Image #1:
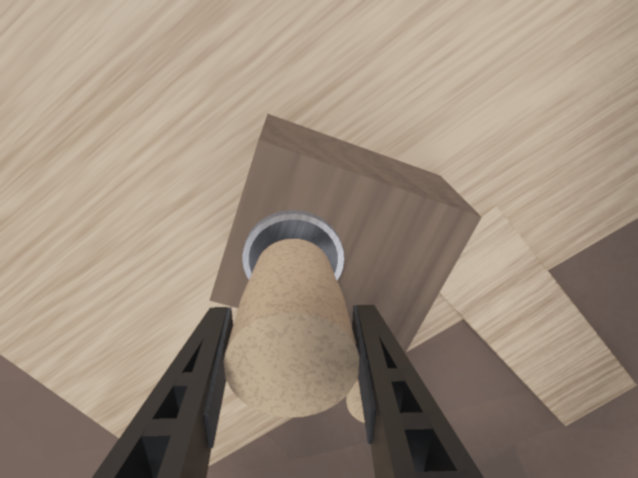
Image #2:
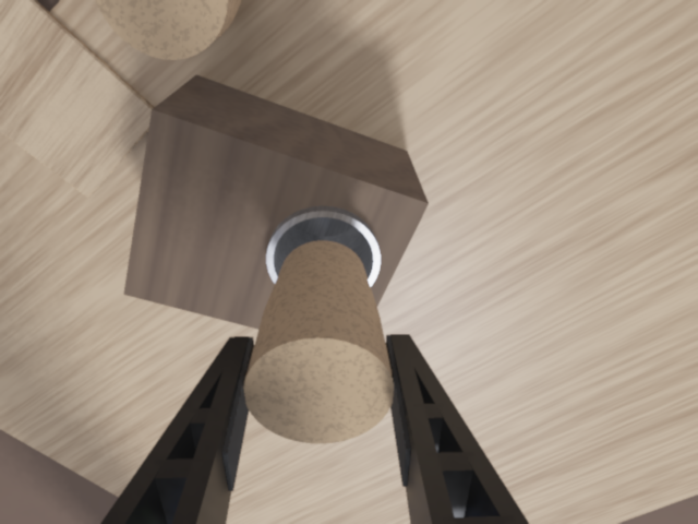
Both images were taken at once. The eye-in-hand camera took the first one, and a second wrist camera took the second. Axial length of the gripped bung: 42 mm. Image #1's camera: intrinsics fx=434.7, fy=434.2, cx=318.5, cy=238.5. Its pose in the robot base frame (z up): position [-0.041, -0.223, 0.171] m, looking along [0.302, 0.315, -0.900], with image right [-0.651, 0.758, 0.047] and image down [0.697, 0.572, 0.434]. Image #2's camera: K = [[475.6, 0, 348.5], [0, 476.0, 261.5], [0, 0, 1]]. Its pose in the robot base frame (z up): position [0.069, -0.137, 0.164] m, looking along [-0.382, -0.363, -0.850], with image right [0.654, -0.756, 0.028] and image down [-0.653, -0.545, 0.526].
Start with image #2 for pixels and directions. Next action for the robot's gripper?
It's lined up and straight, so push it straight in.
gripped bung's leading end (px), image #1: [293, 272]
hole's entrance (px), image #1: [293, 260]
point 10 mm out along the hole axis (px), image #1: [293, 276]
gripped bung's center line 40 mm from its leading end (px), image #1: [292, 362]
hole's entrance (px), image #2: [323, 262]
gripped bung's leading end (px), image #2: [323, 277]
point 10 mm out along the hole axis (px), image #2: [323, 282]
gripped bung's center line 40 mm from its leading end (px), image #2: [319, 388]
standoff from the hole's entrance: 7.8 mm
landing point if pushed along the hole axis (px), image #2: [323, 262]
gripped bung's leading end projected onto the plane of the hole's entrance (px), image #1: [293, 260]
